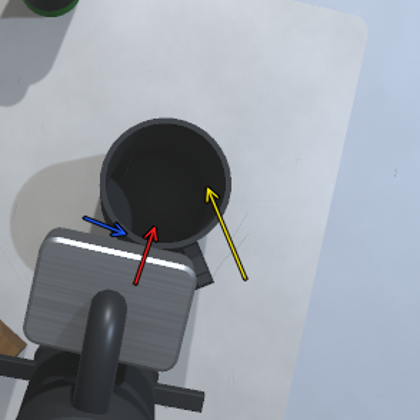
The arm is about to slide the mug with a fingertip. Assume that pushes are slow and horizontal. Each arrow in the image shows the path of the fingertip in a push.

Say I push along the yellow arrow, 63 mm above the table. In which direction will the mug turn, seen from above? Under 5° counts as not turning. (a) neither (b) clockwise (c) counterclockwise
c
